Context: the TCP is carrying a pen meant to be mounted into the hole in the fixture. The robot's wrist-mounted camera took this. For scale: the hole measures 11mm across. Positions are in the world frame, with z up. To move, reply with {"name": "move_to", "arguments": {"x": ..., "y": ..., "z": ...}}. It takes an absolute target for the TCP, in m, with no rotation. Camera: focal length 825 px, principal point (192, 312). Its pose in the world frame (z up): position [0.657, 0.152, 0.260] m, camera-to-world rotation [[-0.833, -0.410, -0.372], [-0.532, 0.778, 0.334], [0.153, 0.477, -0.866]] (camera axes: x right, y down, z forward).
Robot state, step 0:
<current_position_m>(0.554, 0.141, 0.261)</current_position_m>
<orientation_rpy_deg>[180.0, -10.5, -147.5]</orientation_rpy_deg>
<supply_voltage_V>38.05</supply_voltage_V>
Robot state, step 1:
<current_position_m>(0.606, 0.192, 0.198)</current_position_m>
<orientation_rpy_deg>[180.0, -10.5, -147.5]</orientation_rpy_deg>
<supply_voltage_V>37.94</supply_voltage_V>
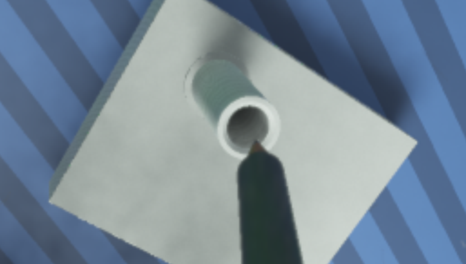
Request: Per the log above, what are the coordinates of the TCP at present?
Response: (0.606, 0.192, 0.198)
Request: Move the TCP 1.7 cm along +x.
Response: {"name": "move_to", "arguments": {"x": 0.623, "y": 0.192, "z": 0.198}}
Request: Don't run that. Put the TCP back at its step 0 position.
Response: {"name": "move_to", "arguments": {"x": 0.554, "y": 0.141, "z": 0.261}}
